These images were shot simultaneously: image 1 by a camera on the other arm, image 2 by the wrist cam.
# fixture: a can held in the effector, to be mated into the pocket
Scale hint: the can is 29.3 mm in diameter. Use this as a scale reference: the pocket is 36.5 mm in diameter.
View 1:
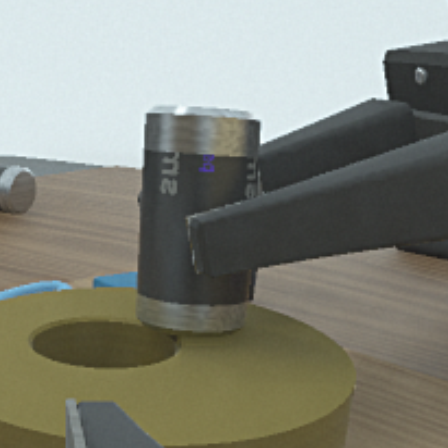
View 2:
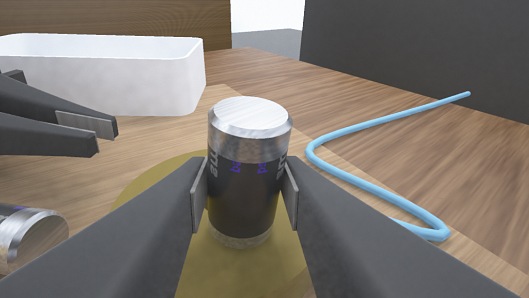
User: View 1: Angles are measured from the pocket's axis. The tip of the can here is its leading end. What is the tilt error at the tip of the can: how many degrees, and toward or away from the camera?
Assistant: 5.0° toward the camera

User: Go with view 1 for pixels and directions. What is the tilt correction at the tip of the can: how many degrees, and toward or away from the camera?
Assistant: 5.0° away from the camera

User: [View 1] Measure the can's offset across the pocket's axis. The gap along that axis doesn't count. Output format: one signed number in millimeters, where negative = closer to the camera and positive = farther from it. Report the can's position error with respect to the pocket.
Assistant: 11.7

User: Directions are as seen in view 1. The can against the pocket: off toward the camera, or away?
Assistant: away

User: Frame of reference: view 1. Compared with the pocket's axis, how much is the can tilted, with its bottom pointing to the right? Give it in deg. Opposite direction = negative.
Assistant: -0.6
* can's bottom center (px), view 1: (190, 325)
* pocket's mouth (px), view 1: (104, 340)
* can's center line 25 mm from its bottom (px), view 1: (196, 231)
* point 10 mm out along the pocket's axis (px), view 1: (105, 302)
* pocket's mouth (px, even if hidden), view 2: (234, 191)
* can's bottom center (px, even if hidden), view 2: (240, 223)
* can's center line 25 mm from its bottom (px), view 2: (244, 181)
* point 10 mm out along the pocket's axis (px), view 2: (233, 176)
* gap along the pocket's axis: 1.3 mm
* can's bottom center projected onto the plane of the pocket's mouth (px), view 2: (240, 225)
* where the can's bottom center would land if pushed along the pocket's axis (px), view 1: (189, 329)
